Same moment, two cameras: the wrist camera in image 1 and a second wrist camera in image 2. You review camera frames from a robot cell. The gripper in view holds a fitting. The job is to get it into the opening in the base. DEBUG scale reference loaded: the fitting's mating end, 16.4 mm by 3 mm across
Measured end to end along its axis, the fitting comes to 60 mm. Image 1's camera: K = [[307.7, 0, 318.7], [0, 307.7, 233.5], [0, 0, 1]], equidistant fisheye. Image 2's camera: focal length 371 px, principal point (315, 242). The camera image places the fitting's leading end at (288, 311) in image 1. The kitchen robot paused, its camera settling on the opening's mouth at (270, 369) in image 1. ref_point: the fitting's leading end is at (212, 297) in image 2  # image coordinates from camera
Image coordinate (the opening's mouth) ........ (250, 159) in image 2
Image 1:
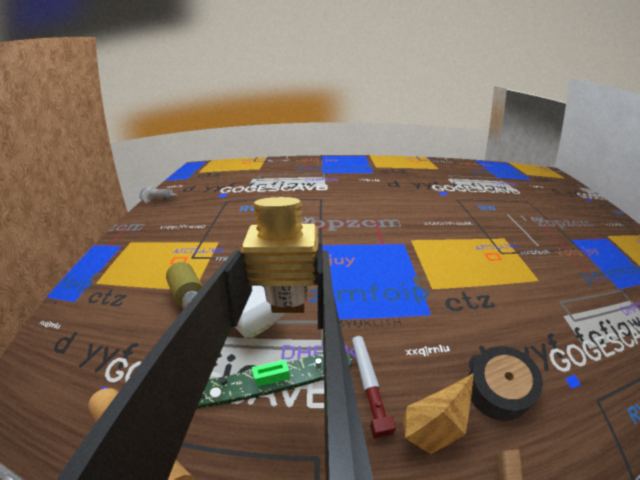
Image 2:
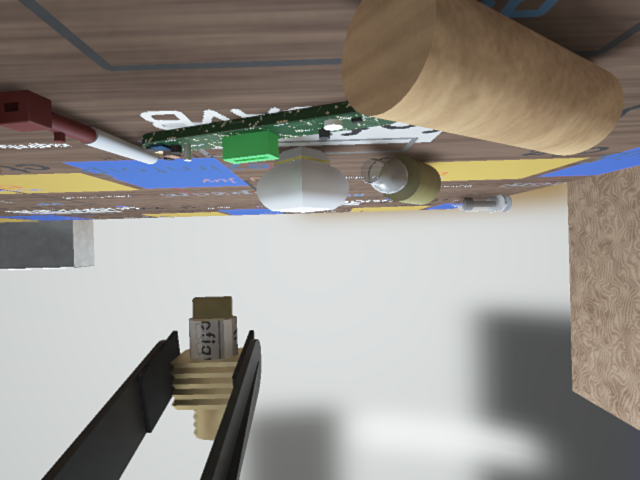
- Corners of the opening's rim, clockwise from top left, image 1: (257, 369), (282, 364), (283, 368), (258, 374)
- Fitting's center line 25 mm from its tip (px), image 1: (283, 271)
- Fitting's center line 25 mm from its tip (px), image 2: (214, 354)
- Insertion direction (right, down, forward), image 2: [-0.03, -1.00, 0.00]
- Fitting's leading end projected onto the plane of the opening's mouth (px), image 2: (208, 157)
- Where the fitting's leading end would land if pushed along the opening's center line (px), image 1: (296, 376)

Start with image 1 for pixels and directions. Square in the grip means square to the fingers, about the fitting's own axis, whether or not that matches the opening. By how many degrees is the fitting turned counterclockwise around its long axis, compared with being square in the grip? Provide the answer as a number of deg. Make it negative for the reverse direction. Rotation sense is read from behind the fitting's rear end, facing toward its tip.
0

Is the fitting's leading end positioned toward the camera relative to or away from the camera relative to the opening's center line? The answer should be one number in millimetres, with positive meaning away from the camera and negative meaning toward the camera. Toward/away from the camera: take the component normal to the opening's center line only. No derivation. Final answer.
-9.1

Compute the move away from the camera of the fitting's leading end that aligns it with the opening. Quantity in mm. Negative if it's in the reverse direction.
9.1

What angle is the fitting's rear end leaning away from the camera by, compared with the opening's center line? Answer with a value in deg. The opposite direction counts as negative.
0

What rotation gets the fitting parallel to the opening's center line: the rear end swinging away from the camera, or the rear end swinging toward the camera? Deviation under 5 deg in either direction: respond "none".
none

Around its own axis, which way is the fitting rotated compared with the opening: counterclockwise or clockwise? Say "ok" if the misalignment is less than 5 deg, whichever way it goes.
Clockwise

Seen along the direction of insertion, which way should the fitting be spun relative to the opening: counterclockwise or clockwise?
It should be spun counterclockwise.

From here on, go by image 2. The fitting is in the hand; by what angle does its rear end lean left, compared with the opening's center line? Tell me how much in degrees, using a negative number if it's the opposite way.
0
